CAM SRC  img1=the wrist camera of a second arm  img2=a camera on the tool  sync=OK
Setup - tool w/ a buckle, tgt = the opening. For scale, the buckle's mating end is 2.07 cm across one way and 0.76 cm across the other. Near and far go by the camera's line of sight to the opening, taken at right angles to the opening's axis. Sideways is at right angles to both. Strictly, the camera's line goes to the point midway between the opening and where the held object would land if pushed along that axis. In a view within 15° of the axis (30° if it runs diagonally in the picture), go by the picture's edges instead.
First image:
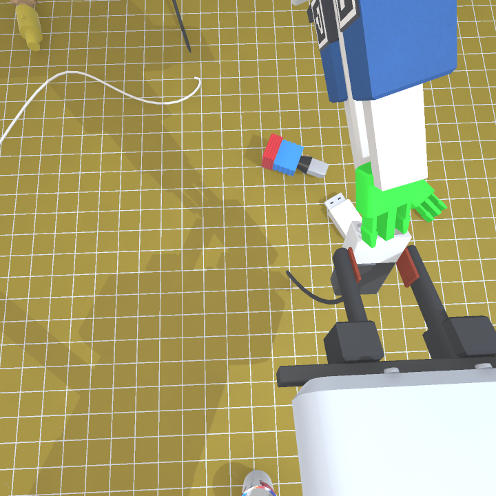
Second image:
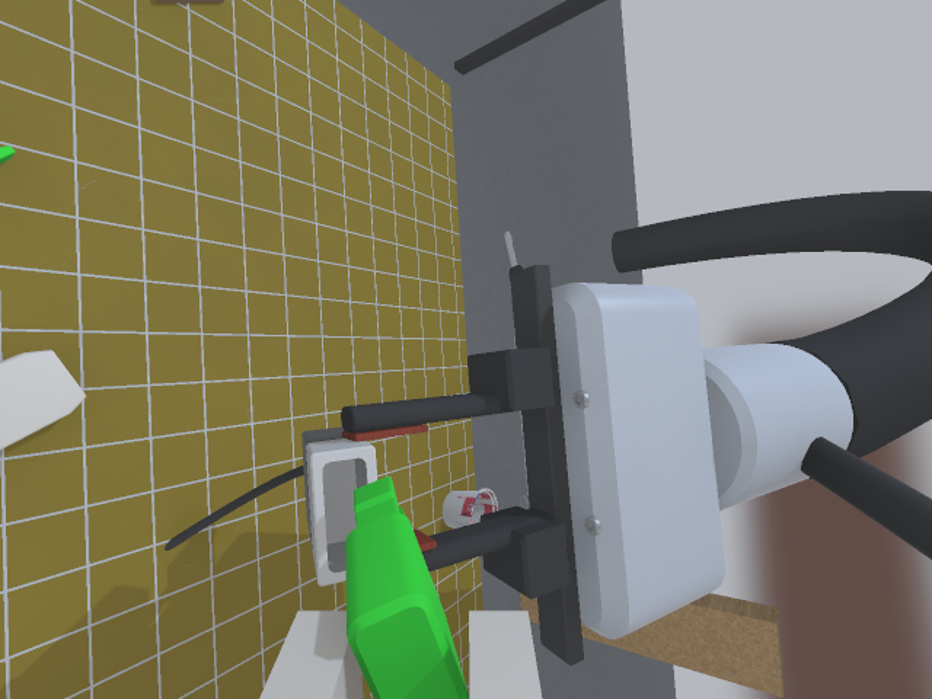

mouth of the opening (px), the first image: [380, 228]
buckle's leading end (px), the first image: [384, 235]
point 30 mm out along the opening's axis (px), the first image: [406, 176]
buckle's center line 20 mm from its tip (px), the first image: [386, 200]
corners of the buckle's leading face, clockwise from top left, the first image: [361, 239], [395, 224], [407, 232], [371, 248]
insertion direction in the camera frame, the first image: [0.00, 0.67, 0.74]
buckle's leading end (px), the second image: [387, 521]
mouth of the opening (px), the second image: [347, 514]
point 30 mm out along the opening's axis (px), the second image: [374, 568]
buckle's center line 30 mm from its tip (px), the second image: [407, 635]
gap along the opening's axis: 0.0027 m
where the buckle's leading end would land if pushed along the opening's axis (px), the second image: [384, 517]
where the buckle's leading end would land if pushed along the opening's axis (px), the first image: [382, 239]

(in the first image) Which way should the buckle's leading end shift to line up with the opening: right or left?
left

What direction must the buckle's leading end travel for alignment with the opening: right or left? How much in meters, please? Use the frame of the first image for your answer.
left, 0.0027 m

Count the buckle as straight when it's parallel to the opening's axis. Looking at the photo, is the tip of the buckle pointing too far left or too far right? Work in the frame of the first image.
It's pointing too far right.

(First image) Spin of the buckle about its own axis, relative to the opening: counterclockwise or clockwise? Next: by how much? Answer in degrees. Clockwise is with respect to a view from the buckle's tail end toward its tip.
counterclockwise, 17.0 deg

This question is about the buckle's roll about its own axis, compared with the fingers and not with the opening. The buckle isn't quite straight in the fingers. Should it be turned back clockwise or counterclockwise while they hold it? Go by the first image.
It should be turned back clockwise, 17.0 degrees.

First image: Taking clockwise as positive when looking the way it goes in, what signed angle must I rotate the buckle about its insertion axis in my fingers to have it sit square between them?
17.0°

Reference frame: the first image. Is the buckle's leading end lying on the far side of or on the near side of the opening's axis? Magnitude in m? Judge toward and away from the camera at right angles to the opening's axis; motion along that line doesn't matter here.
near side, 0.0072 m

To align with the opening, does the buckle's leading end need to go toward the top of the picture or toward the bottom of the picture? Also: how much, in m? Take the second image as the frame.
up, 0.0015 m

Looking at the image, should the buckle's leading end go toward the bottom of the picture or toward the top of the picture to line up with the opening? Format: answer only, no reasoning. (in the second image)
up
